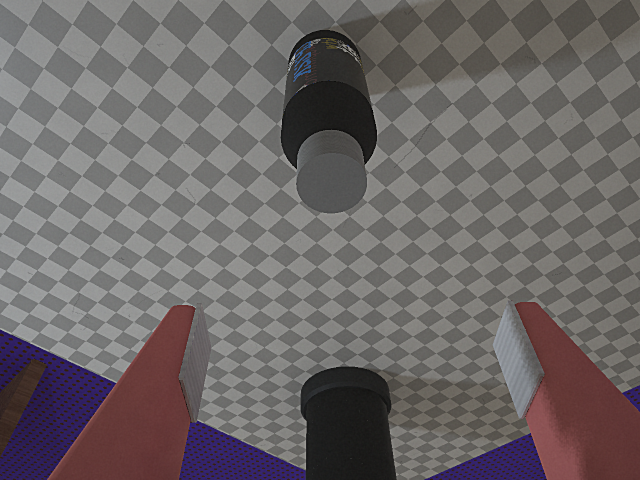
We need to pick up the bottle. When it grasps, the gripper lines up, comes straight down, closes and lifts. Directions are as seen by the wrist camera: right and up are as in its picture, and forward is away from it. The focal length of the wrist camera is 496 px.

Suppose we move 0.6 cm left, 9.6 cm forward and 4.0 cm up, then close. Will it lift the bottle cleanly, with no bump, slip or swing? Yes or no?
No

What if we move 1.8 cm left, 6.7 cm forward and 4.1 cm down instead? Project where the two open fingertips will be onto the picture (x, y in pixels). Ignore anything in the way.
(199, 399) and (392, 397)

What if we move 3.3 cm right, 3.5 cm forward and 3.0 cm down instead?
(330, 400) and (560, 397)
